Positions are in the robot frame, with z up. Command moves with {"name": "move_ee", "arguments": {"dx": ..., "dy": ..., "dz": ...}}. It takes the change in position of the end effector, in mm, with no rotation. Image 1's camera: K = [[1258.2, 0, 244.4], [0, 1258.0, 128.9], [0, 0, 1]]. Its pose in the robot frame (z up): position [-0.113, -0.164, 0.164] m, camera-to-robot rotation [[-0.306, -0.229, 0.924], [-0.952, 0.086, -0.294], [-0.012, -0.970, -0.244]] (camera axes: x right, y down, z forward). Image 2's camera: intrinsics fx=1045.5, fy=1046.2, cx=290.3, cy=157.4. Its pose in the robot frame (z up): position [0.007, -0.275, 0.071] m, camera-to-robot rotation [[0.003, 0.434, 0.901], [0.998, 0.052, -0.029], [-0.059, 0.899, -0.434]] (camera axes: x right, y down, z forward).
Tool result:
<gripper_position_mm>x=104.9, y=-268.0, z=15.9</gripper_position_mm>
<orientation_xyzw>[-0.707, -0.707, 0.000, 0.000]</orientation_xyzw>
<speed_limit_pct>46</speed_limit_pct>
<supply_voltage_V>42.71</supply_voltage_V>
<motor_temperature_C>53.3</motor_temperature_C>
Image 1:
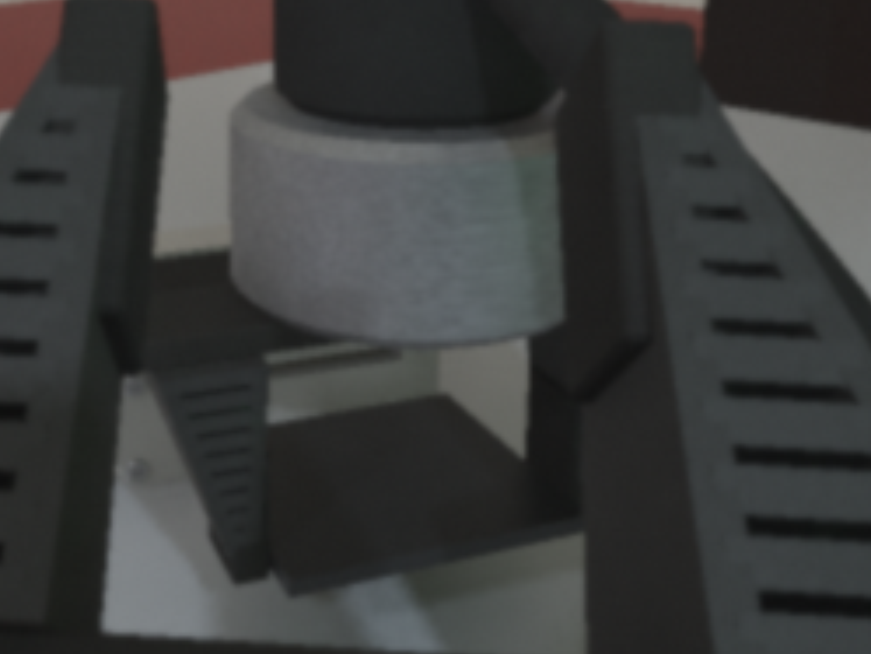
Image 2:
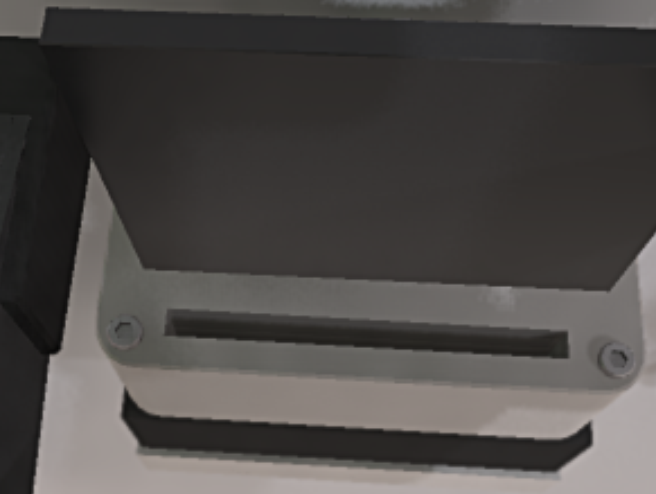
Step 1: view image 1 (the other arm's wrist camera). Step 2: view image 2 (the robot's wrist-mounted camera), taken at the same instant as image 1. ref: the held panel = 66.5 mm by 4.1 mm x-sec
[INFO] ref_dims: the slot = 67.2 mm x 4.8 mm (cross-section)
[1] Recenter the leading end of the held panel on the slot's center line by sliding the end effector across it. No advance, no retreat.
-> {"name": "move_ee", "arguments": {"dx": 0.0, "dy": 0.5, "dz": 1.9}}
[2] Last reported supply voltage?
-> 42.71 V
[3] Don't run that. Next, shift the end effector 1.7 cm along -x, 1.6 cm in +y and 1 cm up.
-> {"name": "move_ee", "arguments": {"dx": -17.0, "dy": 16.0, "dz": 10.0}}
